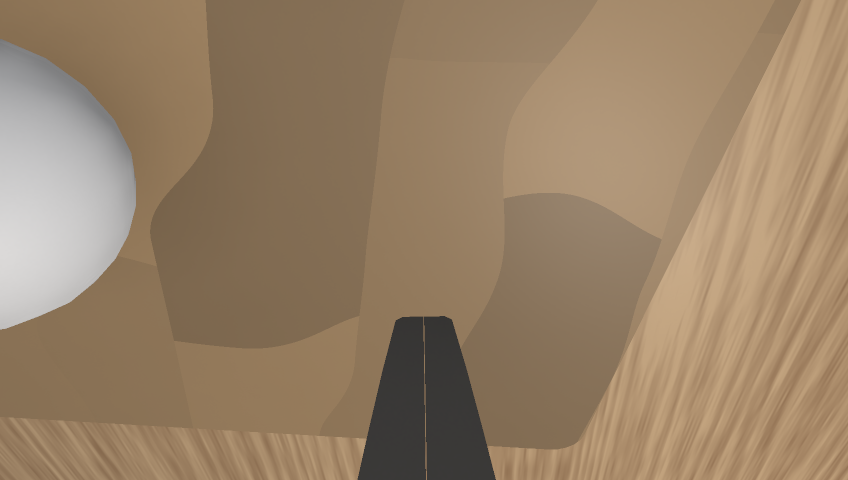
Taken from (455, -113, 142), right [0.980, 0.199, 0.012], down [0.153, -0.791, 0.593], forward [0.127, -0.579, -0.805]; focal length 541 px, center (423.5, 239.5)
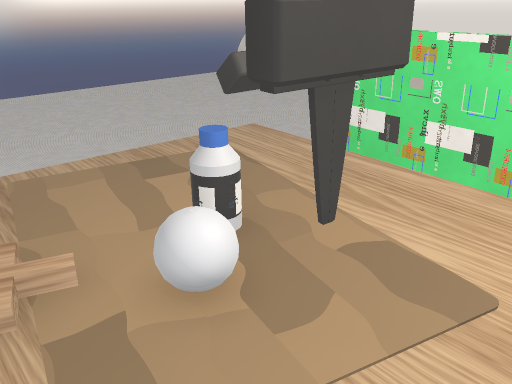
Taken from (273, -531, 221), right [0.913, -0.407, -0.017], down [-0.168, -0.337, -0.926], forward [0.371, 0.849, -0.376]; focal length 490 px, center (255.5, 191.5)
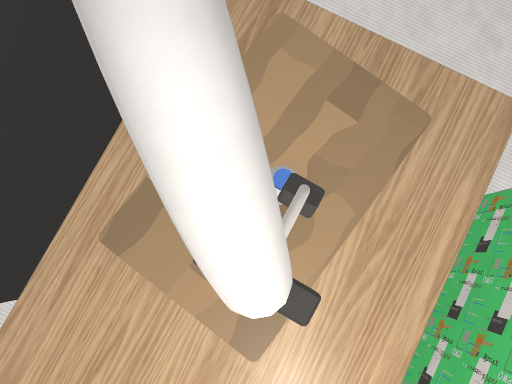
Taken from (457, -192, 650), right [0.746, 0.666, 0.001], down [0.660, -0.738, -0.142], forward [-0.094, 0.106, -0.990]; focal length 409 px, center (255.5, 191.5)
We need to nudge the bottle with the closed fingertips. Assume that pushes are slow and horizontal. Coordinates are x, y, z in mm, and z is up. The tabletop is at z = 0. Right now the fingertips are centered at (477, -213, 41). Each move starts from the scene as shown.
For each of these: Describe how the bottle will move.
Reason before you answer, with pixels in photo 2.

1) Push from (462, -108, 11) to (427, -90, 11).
Center of mass: (216, 184)
Path: (259, 212) to (222, 211)
The push is 11 mm up, and the edge of the base is 25 mm past the center of mass.
Tipping takes table friction over about 2.3, and most tables have less.
Answer: It slides along, and stays upright.

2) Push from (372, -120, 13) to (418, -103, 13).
Center of mass: (216, 184)
Path: (178, 231) to (218, 215)
The push is 13 mm up, and the edge of the base is 25 mm past the center of mass.
Tipping takes table friction over about 1.9, and most tables have less.
Answer: It slides along, and stays upright.

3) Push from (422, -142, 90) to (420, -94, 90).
Center of mass: (216, 184)
Path: (233, 153) to (213, 140)
The push is 90 mm up, and the edge of the base is 25 mm past the center of mass.
Tipping takes table friction over about 0.3, and most tables have more.
Answer: It starts to tip over.

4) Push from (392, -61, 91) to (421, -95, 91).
Center of mass: (216, 184)
Path: (176, 134) to (214, 139)
The push is 91 mm up, and the edge of the base is 25 mm past the center of mass.
Tipping takes table friction over about 0.3, and most tables have more.
Answer: It starts to tip over.

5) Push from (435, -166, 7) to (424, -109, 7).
Center of mass: (216, 184)
Path: (259, 244) to (225, 222)
The push is 7 mm up, and the edge of the base is 25 mm past the center of mass.
Tipping takes table friction over about 3.6, and most tables have less.
Answer: It slides along, and stays upright.

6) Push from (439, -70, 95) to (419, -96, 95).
Center of mass: (216, 184)
Path: (223, 127) to (213, 135)
The push is 95 mm up, and the edge of the base is 25 mm past the center of mass.
Tipping takes table friction over about 0.3, and most tables have more.
Answer: It starts to tip over.
